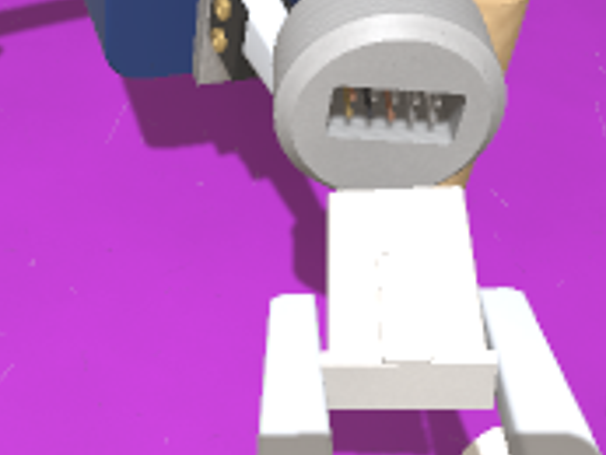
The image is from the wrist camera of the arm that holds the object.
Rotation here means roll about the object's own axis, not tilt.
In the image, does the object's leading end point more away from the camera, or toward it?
away
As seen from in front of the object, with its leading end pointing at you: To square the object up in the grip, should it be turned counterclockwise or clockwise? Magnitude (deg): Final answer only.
7 deg counterclockwise
